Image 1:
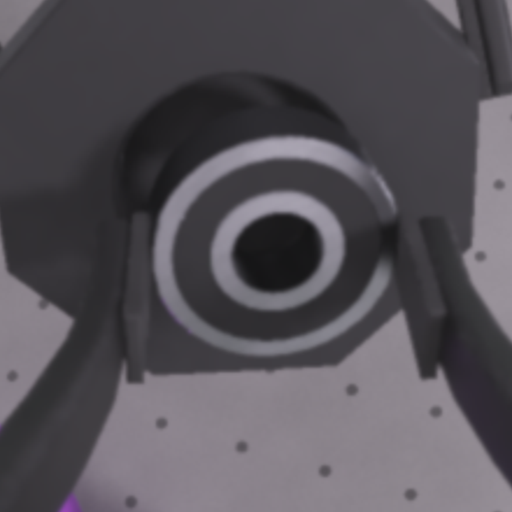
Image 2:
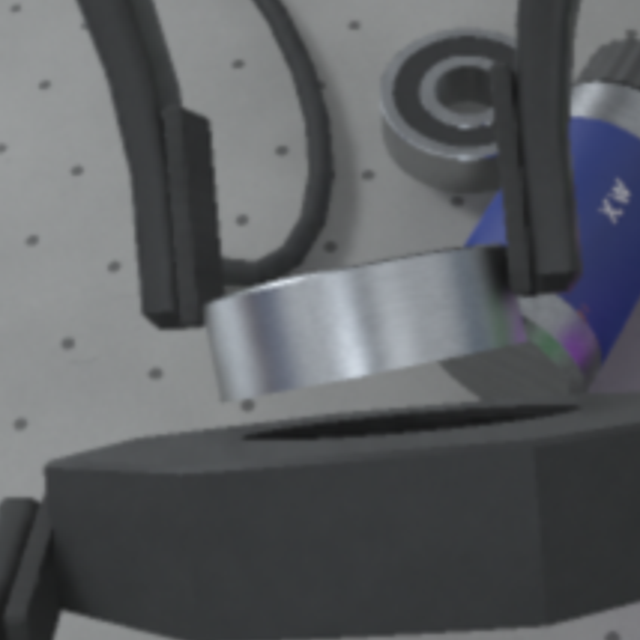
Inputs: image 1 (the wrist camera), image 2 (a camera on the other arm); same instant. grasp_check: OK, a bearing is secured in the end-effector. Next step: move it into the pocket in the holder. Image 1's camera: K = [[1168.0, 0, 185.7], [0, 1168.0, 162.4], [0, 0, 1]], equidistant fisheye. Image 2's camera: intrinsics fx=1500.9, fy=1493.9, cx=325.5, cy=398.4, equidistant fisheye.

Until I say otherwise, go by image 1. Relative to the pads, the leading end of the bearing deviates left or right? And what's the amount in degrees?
6° left
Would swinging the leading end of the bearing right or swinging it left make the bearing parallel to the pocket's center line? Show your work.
Leading end at x=265, y=215
10 mm back along its center line: x=276, y=249
If it were straight, that would be at x=268, y=250
The difference has a component of 8.0 px right
At about 7.18 px/mm, that's 8.0 / 7.18 = 1.1 mm
Its rear end leans asin(1.1 / 10) = 6° that way, so its leading end points left
Answer: right
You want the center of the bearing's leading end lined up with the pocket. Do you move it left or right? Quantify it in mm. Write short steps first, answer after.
Leading end at x=265, y=215, pocket at x=237, y=188
Gap along the axis ≈ 5.8 mm
Pushed straight in, it lands at x=263, y=196
Its miss has a component of 25.7 px right
Scale that way ≈ 6.64 px/mm
Offset = 25.7 / 6.64 = 3.9 mm
Answer: 3.9 mm left
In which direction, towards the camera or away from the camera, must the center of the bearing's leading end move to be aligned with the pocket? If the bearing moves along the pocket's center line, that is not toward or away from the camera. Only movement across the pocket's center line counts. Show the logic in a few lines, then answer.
Image 1: leading end at x=265, y=215, pocket at x=237, y=188
Image 2: leading end at x=374, y=371, pocket at x=411, y=421
Let g be the gap along the axis, d the offset away from image 1's camera, and s the offset to the right in image 1
s ≈ 3.9 mm
In image 1 it looks 4.2 mm out along the axis: 0.47 g + 0.88 d - 0.02 s = 4.2
In image 2 it looks 6.0 mm out along the axis: 1.0 g + 0.06 d + 0.01 s = 6.0
Solving: g = 5.9 mm, d = 1.7 mm
Answer: towards
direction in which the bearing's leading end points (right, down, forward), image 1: [-0.10, -0.44, 0.89]
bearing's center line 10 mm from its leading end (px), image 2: x=356, y=284
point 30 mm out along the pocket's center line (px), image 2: x=386, y=153
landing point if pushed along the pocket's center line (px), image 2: x=378, y=423
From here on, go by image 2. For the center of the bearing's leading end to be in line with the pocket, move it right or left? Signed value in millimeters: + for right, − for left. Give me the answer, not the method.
+3.6
